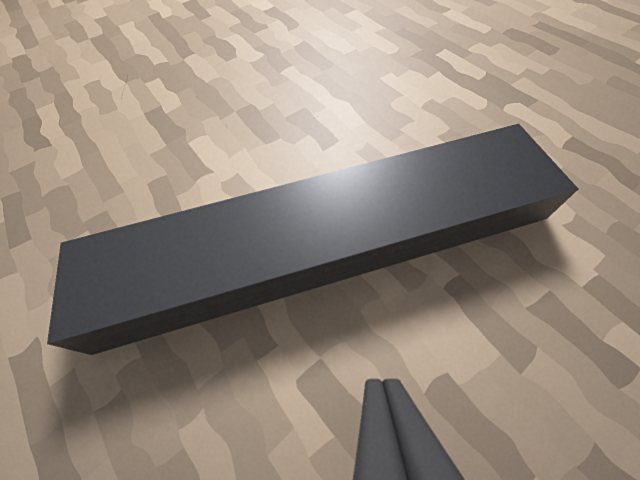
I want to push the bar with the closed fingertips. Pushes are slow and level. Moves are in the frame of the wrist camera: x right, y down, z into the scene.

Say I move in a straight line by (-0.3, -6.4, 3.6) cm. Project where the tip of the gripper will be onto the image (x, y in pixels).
(357, 198)

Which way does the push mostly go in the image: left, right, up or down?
up

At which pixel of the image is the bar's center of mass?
(322, 229)

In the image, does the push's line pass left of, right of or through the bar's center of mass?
Right of it

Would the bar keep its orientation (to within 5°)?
No

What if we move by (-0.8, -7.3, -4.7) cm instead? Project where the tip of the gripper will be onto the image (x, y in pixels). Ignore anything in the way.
(389, 77)

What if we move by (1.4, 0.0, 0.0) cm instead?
(425, 390)
